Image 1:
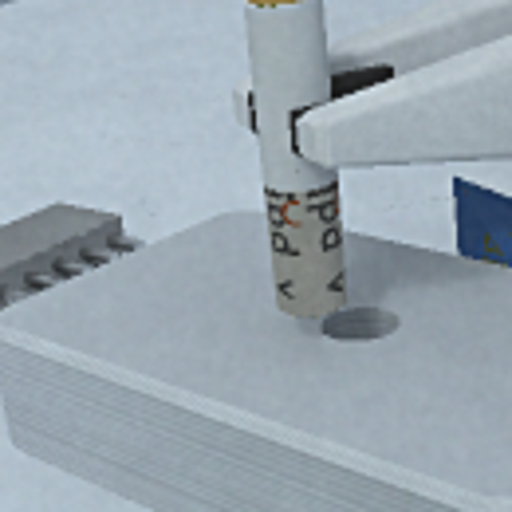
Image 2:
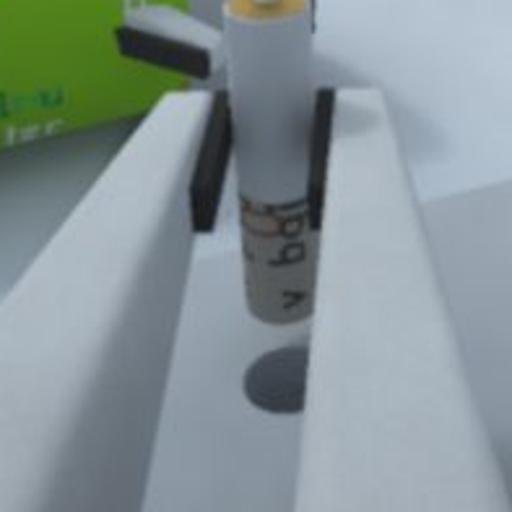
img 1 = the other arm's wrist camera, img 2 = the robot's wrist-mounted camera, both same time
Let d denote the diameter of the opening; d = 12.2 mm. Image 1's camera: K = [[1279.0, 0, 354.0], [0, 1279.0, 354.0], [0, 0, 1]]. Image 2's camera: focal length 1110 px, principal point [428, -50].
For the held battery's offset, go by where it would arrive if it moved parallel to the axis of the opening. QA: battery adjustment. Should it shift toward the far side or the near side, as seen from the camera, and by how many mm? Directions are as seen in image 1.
Far side, 4.5 mm

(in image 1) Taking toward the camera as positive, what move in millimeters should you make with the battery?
-4.5 mm

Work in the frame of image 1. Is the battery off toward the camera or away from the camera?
toward the camera

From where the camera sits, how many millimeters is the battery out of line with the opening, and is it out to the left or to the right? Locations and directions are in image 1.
6.8 mm, to the left

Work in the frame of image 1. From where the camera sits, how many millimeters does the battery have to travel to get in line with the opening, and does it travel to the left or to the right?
6.8 mm, to the right
